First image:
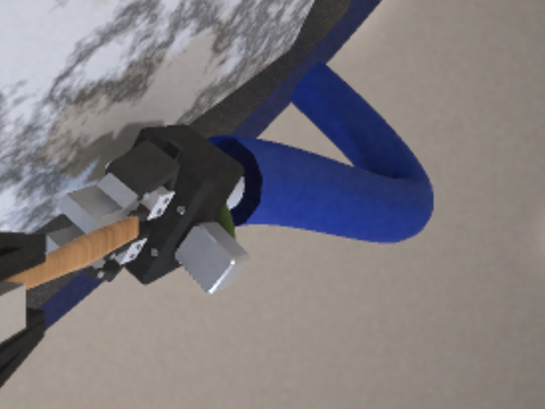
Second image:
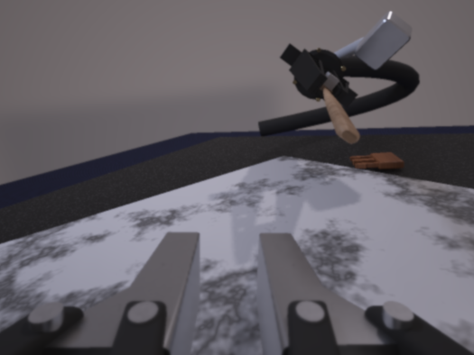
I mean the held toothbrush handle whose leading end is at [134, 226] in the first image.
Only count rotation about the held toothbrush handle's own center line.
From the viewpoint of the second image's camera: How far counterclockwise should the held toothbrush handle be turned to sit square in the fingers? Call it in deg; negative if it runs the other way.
0
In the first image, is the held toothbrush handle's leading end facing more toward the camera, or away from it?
away
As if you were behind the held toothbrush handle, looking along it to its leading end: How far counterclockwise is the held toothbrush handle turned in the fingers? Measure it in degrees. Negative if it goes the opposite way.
0
